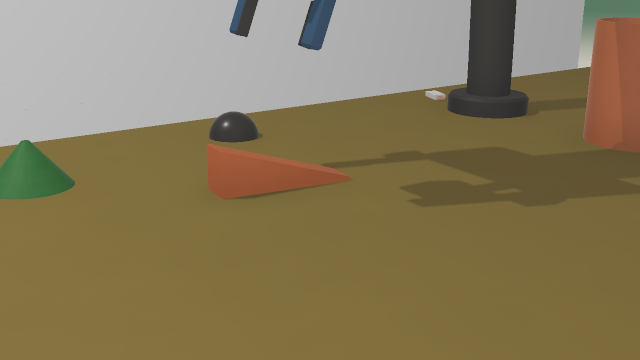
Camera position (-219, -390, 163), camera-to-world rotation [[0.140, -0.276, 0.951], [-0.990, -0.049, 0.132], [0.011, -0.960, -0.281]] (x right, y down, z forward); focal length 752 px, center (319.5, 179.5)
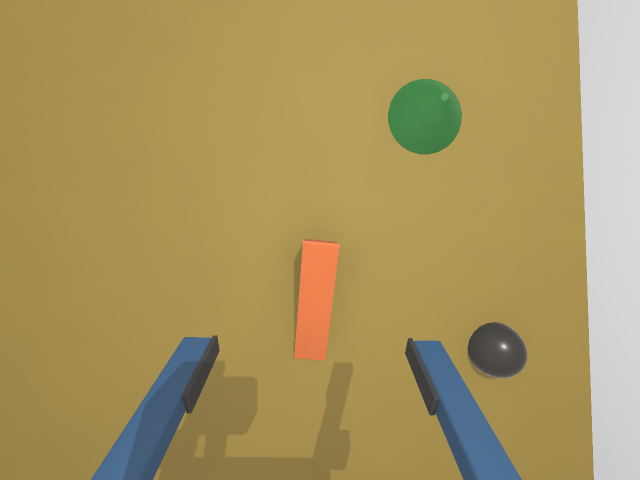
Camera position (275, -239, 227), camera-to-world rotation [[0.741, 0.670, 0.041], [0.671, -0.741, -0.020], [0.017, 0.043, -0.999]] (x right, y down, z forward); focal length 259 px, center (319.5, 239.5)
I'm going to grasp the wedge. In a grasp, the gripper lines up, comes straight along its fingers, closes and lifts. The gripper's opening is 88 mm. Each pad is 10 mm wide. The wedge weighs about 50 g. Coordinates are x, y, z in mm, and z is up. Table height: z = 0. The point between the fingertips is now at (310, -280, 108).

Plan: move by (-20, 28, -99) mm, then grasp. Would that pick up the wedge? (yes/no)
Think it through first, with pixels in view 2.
Open fingertips: (266, 251) and (370, 254)
Their height above the table: 9 mm
Way in: clear.
The fingers overlap it by 22 mm from their tips.
Width at the pads: 28 mm
Once gripped, the pads press on it head-on.
Weight: about 50 g
Center of mass: (316, 285)
The pads can hold that.
Answer: yes

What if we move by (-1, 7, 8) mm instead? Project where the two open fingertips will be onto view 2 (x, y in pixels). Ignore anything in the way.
(220, 338) and (421, 341)

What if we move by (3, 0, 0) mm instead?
(223, 346) and (410, 349)

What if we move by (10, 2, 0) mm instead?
(237, 353) and (423, 356)

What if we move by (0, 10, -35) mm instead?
(251, 305) and (397, 307)
